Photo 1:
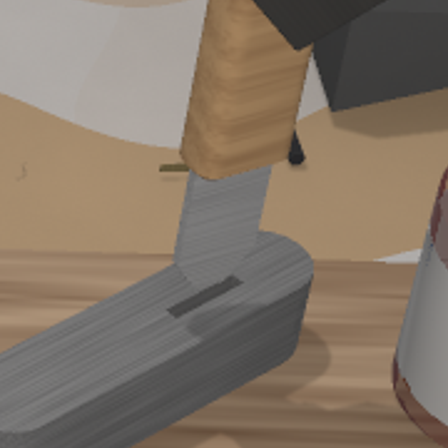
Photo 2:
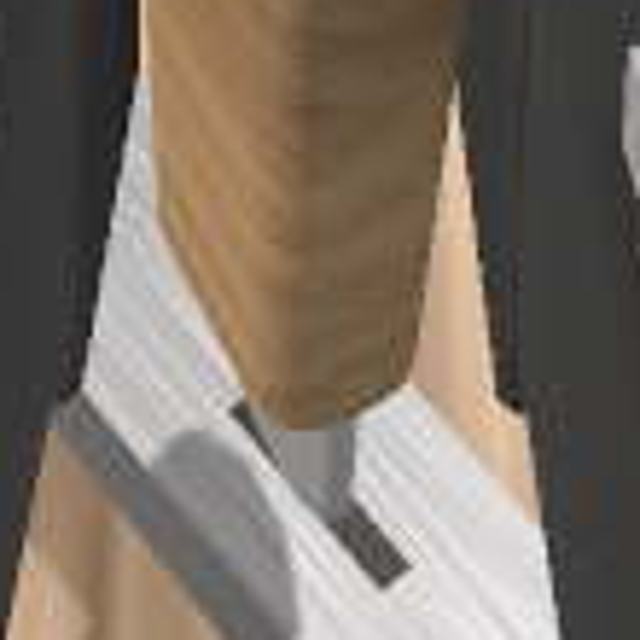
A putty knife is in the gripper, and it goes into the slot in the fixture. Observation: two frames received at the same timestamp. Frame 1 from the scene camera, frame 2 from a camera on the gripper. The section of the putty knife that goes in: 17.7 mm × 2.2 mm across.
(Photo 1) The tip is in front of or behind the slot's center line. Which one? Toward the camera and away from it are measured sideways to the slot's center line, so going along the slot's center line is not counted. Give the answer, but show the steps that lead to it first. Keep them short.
Photo 1: tip at (207,283), slot at (204,296)
Photo 2: tip at (278,451), slot at (318,487)
Let g be the gap along the axis, d the offset away from photo 1's camera, and s the offset to the right in photo 1
s ≈ 0.0 mm
In photo 1 it looks 2.5 mm out along the axis: 0.77 g + 0.64 d = 2.5
In photo 2 it looks -3.2 mm across the axis (right is positive): 0.99 d - 0.14 s = -3.2
Solving: g = 5.9 mm, d = -3.2 mm
Final answer: In front
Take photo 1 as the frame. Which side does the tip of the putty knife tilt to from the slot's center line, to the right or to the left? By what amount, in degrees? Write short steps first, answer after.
Tip at (207,283)
50 mm back along its center line: (249,79)
If it were straight, that would be at (247,79)
The difference has a component of 1.7 px to the right
At about 5.49 px/mm, that's 1.7 / 5.49 = 0.3 mm
Its upper end leans asin(0.3 / 50) = 0° that way
Final answer: 0°
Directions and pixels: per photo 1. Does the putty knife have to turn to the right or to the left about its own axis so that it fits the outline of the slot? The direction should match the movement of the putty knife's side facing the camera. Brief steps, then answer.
Across its tip, its midline runs from (193,287) to (221,279)
Matched to the slot, that would run from (195,289) to (219,277)
So it's rolled about 12° to the left
Final answer: Right
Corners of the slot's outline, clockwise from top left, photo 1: (165,309), (232,274), (243,282), (176,318)
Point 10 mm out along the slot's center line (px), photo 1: (212,258)
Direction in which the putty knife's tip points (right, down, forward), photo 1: [0.00, 0.73, 0.68]
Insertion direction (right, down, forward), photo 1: [0.00, 0.73, 0.68]
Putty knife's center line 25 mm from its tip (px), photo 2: (283,325)
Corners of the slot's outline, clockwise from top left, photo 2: (227,409), (258,385), (412,566), (381,592)
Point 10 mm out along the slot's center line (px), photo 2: (321,441)
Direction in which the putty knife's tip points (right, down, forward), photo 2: [-0.02, 0.54, 0.84]
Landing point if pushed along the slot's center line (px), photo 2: (277,478)
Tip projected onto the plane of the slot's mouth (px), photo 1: (203,306)
